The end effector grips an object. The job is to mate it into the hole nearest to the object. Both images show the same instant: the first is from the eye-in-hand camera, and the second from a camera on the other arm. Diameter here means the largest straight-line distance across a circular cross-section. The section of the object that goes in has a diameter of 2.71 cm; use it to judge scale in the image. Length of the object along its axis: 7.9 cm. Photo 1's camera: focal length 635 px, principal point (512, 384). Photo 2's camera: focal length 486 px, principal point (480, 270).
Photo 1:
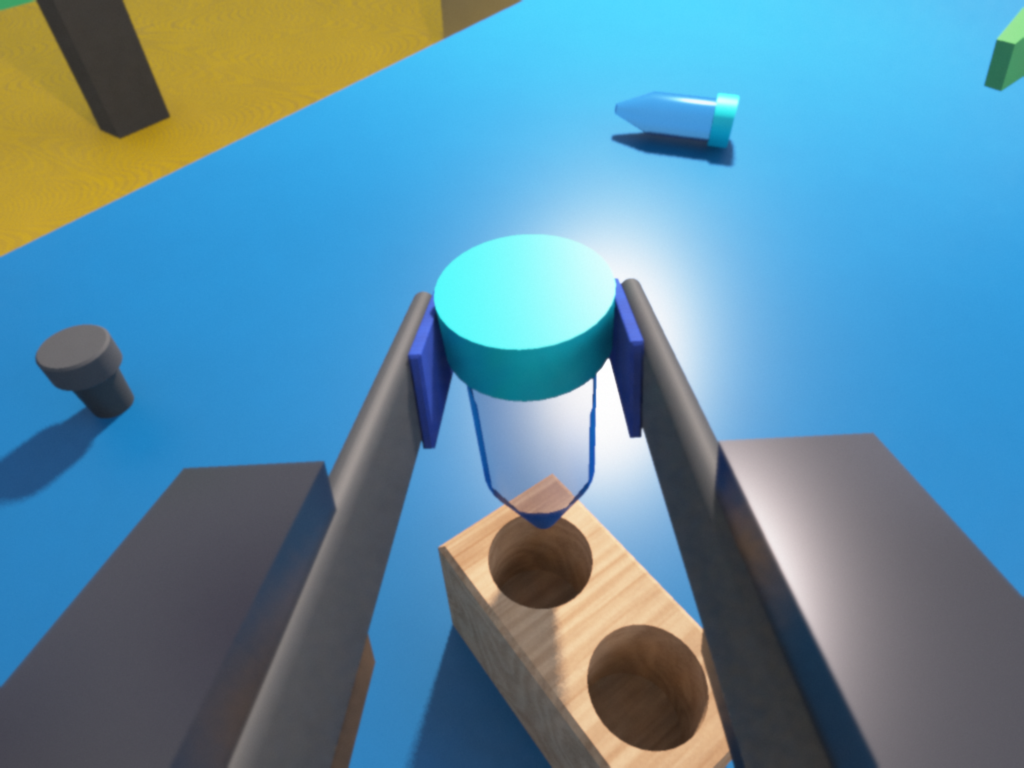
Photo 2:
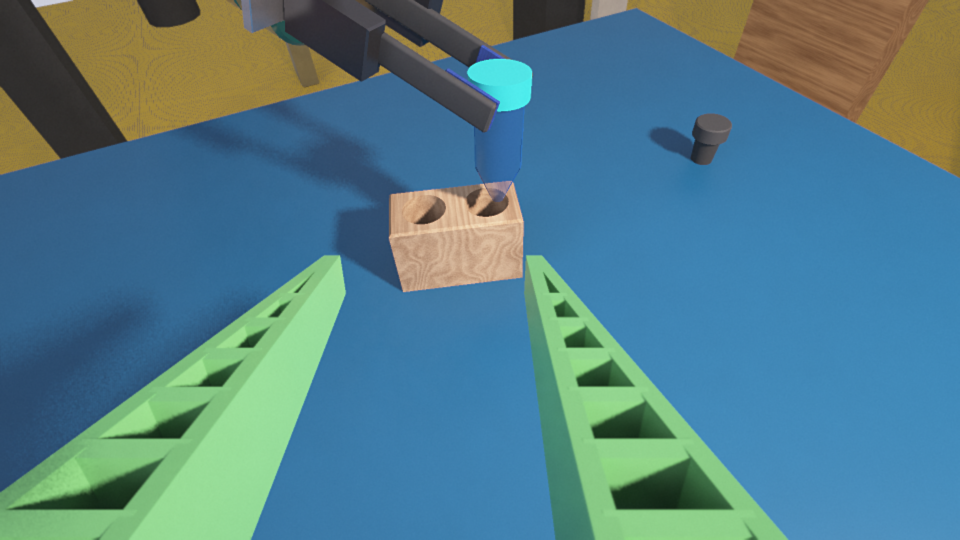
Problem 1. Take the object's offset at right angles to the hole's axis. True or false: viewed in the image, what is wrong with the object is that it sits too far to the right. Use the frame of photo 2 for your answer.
True

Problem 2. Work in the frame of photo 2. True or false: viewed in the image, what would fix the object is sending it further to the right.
False

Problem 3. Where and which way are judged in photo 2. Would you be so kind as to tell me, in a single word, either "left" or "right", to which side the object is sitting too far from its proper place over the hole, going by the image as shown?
right

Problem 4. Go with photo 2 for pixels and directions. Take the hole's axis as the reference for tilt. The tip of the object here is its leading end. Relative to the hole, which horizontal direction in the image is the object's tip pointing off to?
Left

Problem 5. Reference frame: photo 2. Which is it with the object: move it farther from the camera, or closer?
Move it farther from the camera, 5.1 mm.

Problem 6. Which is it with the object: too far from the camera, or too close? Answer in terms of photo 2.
Too close to the camera, 5.1 mm.

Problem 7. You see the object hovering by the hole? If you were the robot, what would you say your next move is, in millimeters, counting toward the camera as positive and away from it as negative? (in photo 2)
-5.1 mm

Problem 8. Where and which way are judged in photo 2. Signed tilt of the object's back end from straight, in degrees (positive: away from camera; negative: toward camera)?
+3.4°
